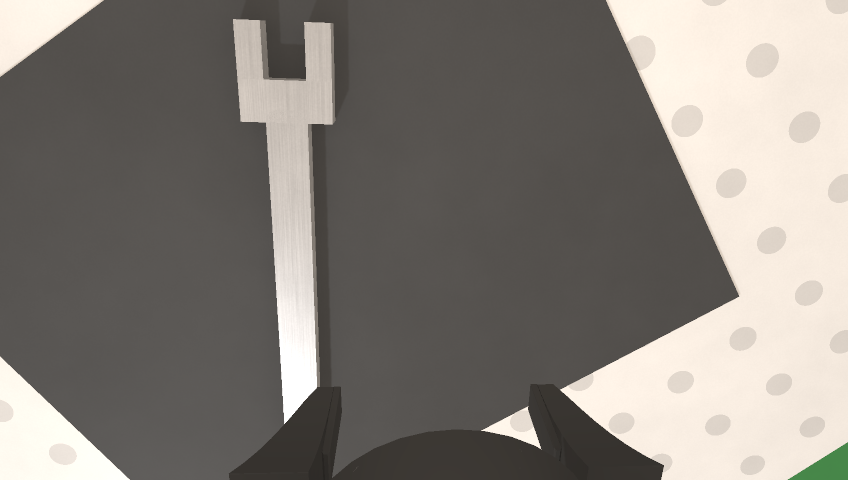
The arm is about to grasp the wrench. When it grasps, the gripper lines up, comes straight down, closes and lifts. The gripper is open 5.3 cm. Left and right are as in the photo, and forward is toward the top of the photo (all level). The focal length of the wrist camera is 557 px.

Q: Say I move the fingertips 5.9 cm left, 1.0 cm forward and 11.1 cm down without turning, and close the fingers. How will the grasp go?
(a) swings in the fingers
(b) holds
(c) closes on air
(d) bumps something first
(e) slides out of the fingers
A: b
